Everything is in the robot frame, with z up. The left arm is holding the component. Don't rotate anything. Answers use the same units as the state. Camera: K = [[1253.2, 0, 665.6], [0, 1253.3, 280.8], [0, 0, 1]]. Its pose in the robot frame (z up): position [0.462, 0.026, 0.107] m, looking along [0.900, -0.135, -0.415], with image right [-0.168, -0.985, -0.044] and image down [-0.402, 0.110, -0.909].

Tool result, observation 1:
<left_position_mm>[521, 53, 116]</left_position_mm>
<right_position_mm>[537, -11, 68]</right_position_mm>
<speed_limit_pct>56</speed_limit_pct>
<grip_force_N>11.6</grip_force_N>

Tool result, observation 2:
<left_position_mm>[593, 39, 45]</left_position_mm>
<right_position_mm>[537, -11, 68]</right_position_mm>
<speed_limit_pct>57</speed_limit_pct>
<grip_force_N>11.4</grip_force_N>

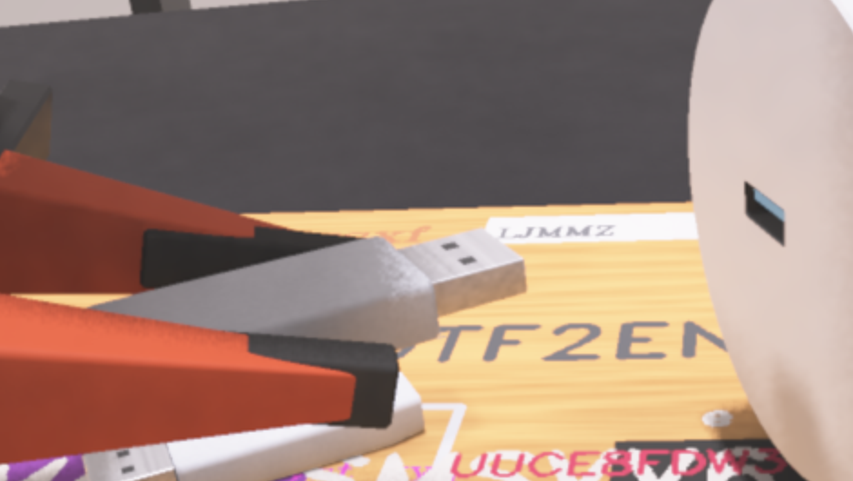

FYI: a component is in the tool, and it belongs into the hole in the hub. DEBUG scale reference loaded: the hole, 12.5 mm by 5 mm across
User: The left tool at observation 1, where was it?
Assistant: [521, 53, 116]
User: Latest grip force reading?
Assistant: 11.4 N
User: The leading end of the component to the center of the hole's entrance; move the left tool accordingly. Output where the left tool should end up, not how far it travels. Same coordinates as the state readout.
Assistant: [599, 6, 45]
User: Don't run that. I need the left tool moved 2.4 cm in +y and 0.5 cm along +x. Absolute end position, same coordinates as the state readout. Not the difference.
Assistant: [598, 63, 45]
